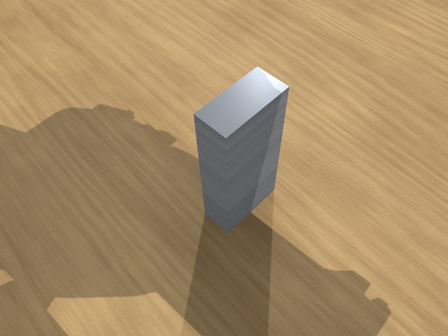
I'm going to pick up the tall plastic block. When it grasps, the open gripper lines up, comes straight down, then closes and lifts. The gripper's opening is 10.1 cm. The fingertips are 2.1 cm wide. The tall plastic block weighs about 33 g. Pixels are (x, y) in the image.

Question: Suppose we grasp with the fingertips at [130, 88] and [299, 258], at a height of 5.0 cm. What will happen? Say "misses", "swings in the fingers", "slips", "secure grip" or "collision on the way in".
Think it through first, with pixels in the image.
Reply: Way in: clear.
The fingers overlap it by 2.1 cm from their tips.
Width at the pads: 1.5 cm
Once gripped, the pads press on it head-on.
Weight: about 33 g
Center of mass: [241, 158], 1.4 cm horizontally from the middle of where it's gripped
The pads can hold that.
Answer: secure grip
